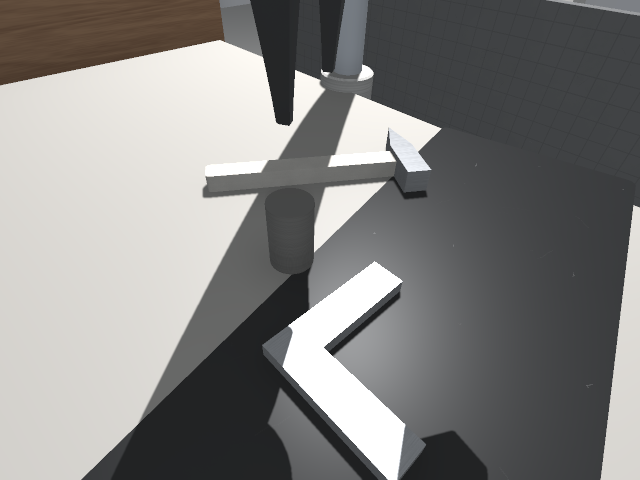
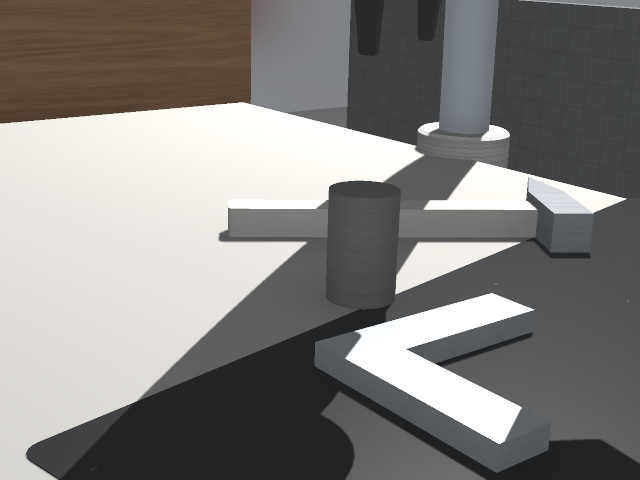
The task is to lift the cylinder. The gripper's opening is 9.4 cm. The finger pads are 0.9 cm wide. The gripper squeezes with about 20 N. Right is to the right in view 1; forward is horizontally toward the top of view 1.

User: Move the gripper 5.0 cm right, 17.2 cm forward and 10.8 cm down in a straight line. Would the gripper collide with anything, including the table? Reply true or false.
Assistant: false
